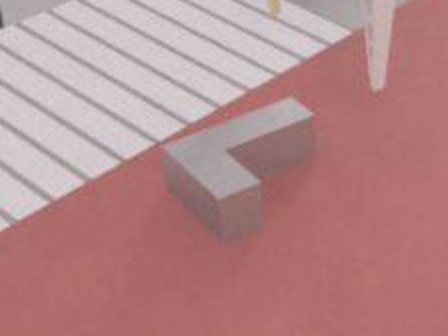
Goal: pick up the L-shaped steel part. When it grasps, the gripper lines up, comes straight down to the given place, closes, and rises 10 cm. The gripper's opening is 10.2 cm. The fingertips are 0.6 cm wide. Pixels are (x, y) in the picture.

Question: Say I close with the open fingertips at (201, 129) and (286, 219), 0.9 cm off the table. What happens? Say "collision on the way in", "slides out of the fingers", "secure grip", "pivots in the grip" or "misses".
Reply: secure grip
